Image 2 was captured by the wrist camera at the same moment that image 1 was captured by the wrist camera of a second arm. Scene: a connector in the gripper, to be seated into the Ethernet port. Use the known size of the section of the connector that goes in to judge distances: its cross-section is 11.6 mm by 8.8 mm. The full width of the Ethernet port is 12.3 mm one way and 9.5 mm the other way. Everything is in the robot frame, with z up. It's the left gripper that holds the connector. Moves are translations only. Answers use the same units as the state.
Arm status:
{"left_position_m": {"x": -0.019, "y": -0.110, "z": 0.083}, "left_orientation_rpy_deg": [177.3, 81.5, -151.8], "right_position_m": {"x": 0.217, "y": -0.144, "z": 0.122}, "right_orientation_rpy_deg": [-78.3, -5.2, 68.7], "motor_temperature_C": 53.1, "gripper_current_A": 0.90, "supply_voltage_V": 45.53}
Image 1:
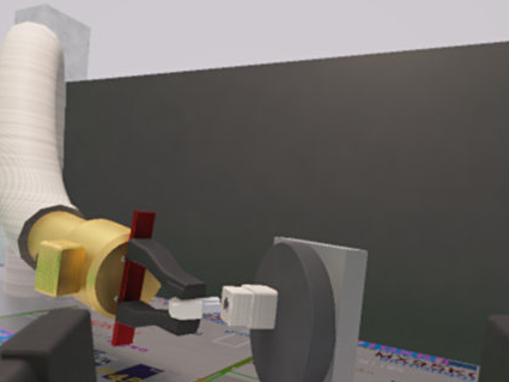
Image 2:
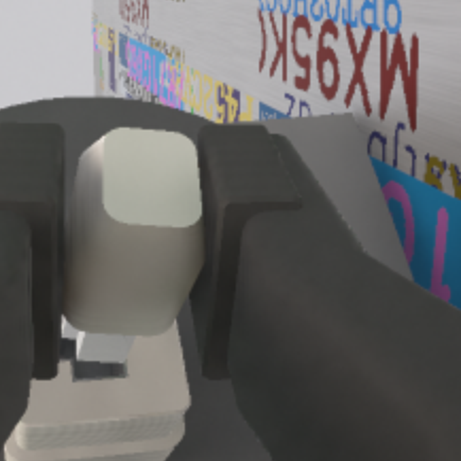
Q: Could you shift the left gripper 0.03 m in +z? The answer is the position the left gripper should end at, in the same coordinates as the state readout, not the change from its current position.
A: {"x": -0.019, "y": -0.110, "z": 0.113}
